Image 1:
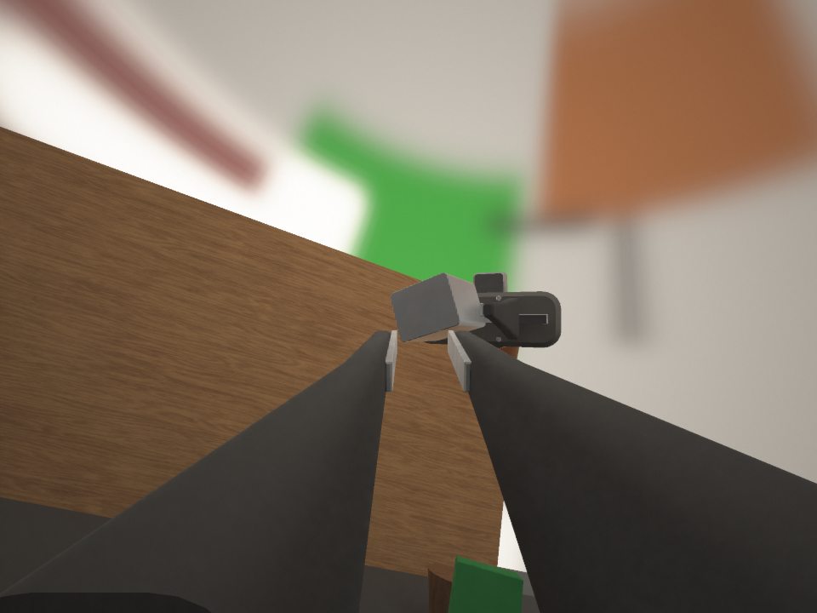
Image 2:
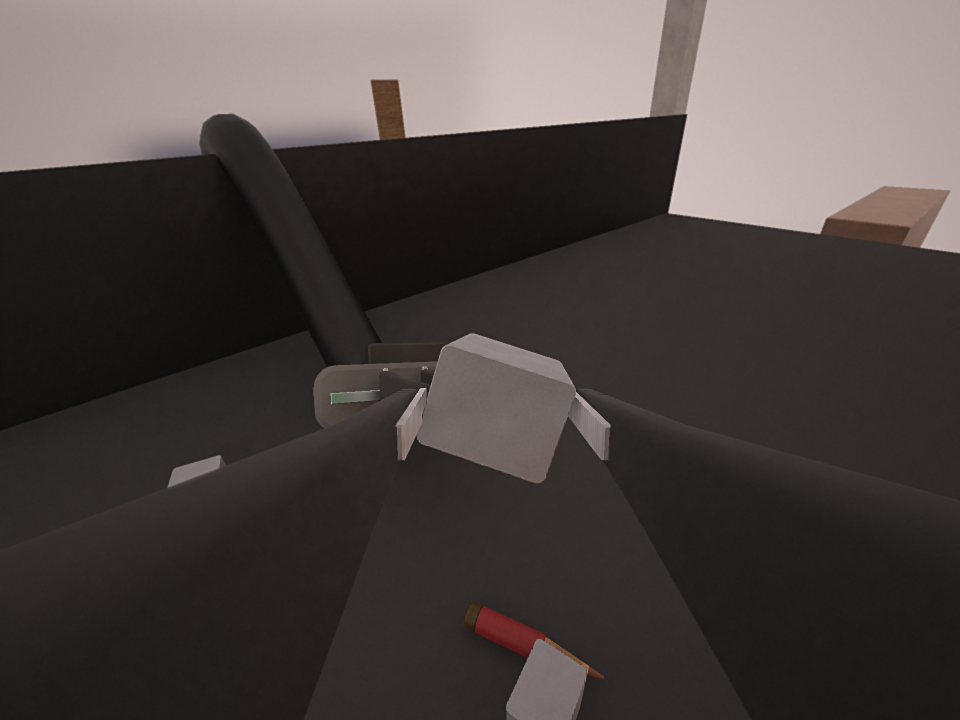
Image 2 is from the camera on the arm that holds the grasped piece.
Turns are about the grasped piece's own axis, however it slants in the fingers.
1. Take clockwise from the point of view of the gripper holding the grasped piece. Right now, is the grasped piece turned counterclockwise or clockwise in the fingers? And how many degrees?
clockwise, 17.1°
